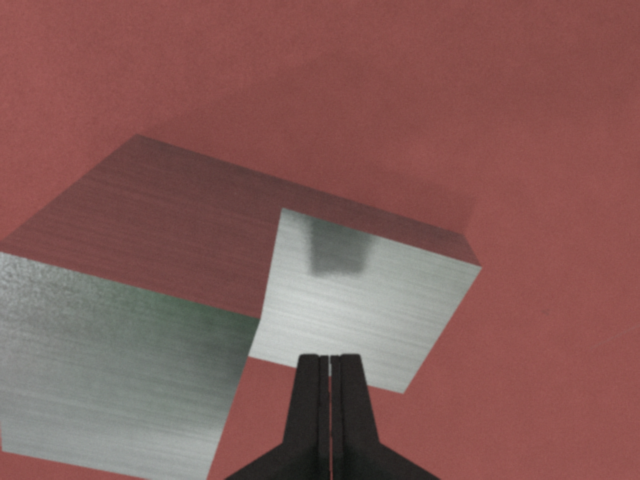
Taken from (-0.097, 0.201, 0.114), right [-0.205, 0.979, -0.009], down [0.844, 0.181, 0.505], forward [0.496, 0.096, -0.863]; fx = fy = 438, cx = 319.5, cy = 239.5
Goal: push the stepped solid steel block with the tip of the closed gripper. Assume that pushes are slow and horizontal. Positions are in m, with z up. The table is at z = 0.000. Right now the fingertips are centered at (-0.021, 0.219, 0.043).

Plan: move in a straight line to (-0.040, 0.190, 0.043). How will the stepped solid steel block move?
It slides, and turns counterclockwise by about 20° (seen from above).
